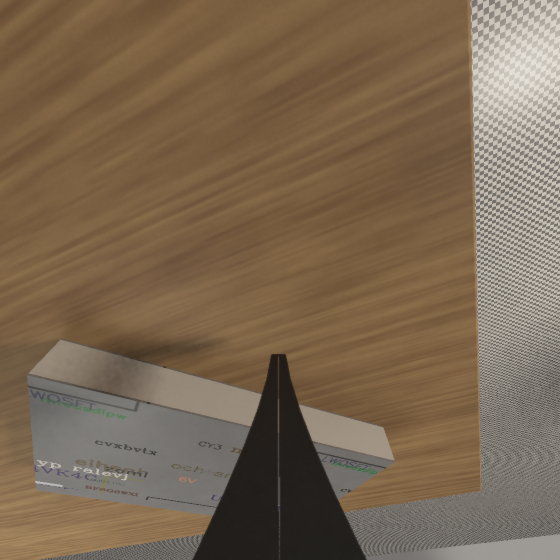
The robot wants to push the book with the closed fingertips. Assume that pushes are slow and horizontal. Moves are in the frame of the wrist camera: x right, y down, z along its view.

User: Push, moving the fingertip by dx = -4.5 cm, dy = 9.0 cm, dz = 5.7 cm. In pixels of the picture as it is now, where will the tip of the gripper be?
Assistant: (213, 463)

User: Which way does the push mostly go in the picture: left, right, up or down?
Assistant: down

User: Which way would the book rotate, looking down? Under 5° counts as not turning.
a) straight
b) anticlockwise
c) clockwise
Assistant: a

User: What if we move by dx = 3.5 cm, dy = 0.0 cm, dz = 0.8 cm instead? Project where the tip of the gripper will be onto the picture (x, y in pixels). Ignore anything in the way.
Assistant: (347, 354)
